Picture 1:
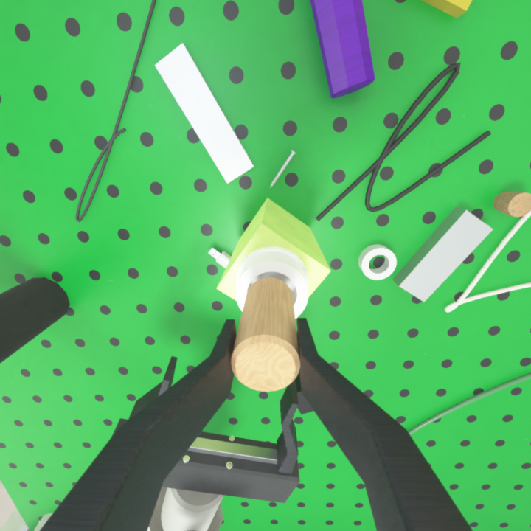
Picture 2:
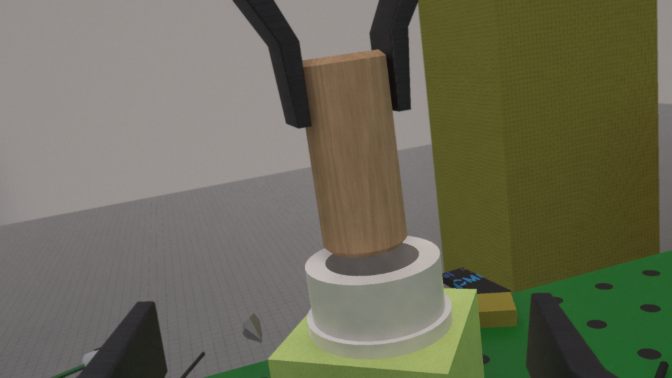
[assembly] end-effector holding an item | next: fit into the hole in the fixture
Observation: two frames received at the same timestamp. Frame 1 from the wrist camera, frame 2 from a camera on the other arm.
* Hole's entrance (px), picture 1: [271, 295]
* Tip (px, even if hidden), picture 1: [269, 297]
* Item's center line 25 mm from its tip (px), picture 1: [268, 319]
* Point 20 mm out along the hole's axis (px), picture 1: [271, 311]
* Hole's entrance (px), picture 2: [371, 257]
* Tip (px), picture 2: [365, 244]
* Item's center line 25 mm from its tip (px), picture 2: [355, 170]
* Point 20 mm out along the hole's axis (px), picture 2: [364, 198]
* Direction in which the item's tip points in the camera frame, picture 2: [0.14, 0.97, 0.21]
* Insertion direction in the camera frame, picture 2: [0.13, 0.97, 0.22]
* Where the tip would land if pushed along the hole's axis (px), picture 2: [367, 257]
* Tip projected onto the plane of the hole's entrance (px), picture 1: [269, 294]
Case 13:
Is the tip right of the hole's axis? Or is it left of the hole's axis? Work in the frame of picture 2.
Left
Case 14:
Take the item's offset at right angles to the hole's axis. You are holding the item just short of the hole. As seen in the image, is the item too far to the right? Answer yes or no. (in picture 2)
No
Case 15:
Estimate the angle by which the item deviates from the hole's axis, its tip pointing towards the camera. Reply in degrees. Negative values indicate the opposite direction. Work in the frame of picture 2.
1
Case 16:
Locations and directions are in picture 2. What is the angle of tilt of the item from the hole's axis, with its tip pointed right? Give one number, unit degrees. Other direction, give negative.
0
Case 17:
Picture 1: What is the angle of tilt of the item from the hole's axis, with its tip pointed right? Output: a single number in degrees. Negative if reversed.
0
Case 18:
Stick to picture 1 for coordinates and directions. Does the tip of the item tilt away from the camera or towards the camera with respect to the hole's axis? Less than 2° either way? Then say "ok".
ok
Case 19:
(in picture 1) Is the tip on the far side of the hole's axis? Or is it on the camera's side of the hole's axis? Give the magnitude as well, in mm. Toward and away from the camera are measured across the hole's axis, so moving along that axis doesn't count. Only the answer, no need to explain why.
0.6 mm to the camera's side
